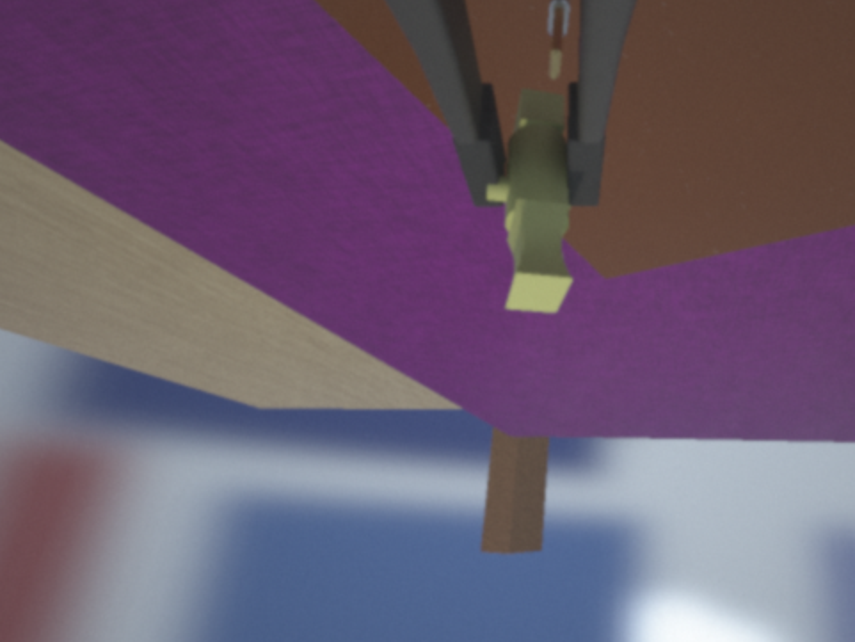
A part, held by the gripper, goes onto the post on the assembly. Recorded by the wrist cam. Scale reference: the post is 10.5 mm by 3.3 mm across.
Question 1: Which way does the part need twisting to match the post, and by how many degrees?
Counterclockwise, 7°

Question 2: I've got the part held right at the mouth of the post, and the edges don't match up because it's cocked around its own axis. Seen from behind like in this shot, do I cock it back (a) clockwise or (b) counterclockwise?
b

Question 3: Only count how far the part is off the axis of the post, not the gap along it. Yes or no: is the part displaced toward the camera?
No

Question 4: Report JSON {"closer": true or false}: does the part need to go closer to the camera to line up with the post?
{"closer": true}

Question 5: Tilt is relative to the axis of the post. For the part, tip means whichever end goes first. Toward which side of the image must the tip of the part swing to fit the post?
Right

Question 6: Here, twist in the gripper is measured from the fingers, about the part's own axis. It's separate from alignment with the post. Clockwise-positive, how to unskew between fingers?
-14°

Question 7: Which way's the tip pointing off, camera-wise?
Away from the camera.

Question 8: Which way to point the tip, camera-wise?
Toward the camera.

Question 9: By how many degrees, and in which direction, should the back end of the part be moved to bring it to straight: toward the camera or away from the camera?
2°, away from the camera

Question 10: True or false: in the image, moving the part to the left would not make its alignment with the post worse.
False

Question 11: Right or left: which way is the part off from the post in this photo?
It's off to the left.

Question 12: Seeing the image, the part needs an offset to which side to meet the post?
The right
